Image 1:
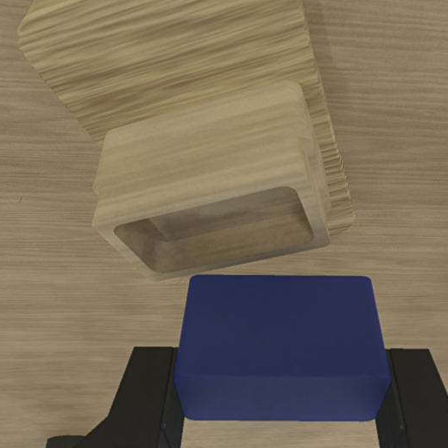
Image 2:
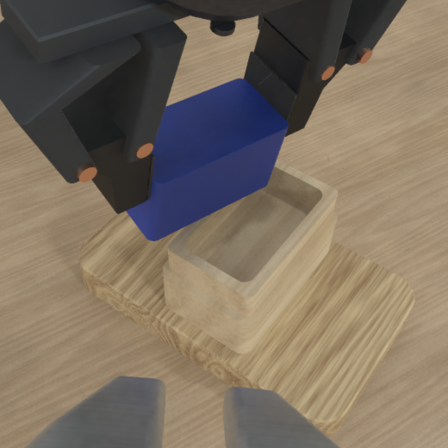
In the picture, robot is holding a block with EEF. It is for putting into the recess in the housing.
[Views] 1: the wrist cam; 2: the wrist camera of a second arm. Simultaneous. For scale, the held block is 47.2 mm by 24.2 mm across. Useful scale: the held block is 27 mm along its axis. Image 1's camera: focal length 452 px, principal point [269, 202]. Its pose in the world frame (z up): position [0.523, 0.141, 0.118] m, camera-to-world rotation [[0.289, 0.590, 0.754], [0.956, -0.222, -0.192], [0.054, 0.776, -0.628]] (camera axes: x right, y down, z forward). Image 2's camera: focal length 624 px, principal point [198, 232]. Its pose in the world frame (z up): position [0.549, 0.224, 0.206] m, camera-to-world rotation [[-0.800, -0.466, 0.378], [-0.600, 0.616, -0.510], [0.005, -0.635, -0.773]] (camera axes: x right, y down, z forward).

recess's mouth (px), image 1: [216, 234]
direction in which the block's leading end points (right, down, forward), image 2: [-0.13, 0.57, 0.81]
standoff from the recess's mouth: 13.3 mm
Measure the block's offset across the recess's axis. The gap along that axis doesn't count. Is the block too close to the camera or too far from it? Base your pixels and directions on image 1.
Too far
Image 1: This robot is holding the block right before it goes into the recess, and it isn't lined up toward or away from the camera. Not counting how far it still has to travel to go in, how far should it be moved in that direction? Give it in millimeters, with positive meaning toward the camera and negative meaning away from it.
+13.8 mm
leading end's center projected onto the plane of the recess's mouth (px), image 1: [276, 260]
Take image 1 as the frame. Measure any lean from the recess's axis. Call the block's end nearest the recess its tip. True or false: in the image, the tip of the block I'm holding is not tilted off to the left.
True
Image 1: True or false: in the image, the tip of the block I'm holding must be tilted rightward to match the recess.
False
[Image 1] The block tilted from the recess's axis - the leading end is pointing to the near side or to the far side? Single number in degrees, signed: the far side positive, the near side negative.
8.0
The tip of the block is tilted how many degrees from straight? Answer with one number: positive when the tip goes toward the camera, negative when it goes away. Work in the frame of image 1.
-8.0°
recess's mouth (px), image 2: [255, 218]
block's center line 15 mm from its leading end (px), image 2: [198, 155]
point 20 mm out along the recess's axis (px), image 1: [215, 303]
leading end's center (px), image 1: [279, 301]
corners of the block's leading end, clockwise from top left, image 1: [188, 273], [372, 275], [359, 326], [197, 325]
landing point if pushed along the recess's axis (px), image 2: [192, 213]
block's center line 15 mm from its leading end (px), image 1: [280, 352]
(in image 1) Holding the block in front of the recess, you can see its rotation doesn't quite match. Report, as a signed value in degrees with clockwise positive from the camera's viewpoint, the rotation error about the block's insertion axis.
+17.5 degrees
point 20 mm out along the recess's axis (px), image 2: [260, 176]
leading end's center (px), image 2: [192, 186]
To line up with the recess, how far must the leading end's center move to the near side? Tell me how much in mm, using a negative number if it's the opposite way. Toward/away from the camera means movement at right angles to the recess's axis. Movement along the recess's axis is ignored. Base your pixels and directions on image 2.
0.4
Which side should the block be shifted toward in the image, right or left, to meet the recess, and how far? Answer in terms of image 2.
Right, 21.5 mm
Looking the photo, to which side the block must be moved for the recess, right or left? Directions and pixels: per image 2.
Right
